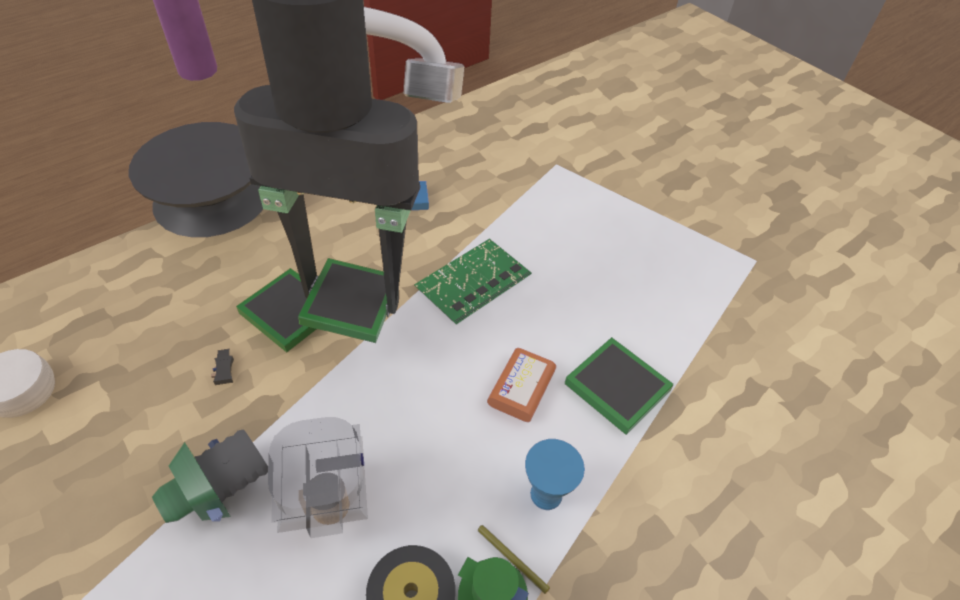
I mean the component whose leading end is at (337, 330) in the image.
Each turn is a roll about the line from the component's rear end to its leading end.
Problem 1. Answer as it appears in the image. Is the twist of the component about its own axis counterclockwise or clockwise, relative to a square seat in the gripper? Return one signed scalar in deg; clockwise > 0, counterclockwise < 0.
5.6
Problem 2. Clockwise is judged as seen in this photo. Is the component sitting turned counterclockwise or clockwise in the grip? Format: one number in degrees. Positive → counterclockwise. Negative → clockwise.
-5.6
